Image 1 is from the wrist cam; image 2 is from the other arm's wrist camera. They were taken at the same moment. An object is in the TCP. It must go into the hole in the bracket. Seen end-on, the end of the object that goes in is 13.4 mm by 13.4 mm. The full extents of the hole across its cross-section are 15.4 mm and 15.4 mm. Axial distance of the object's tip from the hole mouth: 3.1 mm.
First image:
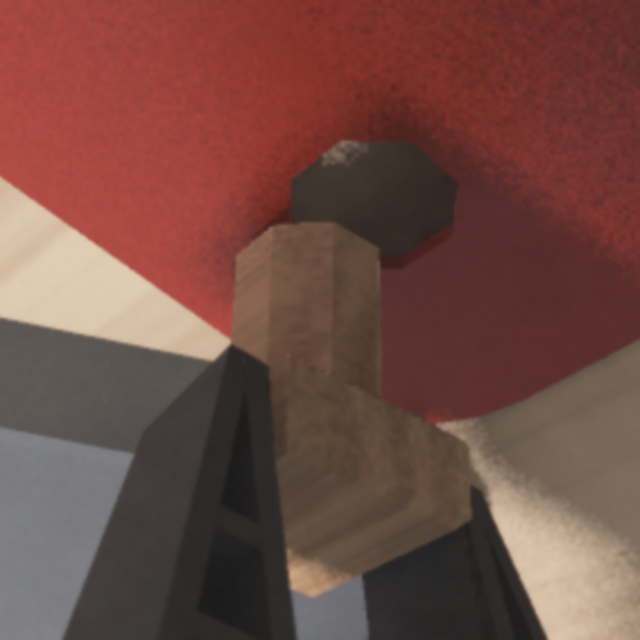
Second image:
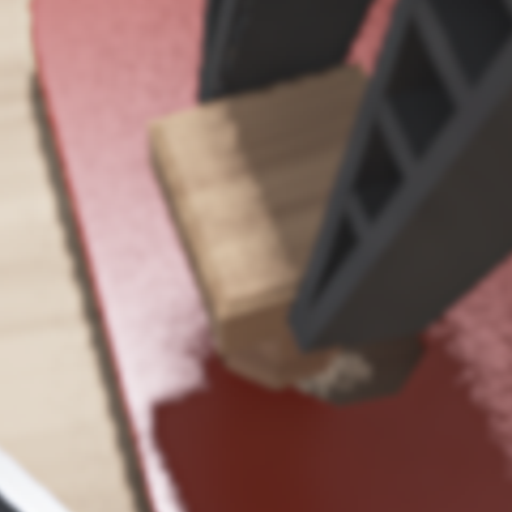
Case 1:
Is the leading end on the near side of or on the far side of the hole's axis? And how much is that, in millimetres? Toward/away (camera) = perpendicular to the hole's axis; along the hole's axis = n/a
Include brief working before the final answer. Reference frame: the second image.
The second image: leading end at (279, 326), hole at (347, 337)
The first image: leading end at (309, 263), hole at (372, 208)
Let g be the gap along the axis, d the offset away from the second image's camera, and s the offset to the right in the second image
s ≈ -6.9 mm
In the second image it looks -0.1 mm out along the axis: 0.54 g + 0.84 d + 0.03 s = -0.1
In the first image it looks 5.3 mm out along the axis: 0.67 g - 0.69 d - 0.27 s = 5.3
Solving: g = 3.2 mm, d = -1.9 mm
So: near side, 1.9 mm

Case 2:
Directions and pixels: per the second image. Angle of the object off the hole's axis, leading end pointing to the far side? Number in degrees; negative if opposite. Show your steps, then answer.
If it were straight, the object would be seen about 33° from end-on
It's seen about 26° from end-on
Its back end leans 33 - 26 = 7° to the near side, so its leading end points to the far side
So: 7
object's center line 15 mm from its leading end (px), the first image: (305, 394)
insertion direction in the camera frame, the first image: [0.11, -0.82, 0.56]
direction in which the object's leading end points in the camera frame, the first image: [0.07, -0.89, 0.46]
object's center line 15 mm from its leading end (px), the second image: (286, 256)
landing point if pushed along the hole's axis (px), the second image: (277, 342)
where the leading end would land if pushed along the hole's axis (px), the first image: (311, 241)

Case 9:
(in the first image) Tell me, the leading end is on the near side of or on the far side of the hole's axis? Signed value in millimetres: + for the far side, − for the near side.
4.5

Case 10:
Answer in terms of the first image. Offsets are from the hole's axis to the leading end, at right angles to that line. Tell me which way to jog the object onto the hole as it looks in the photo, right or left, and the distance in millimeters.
Right, 5.6 millimeters
